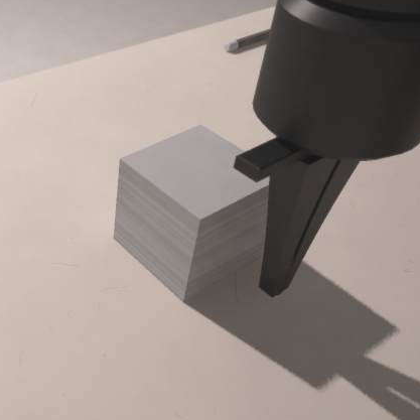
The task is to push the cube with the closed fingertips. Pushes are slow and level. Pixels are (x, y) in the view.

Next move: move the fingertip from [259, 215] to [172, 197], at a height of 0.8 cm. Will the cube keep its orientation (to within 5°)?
No
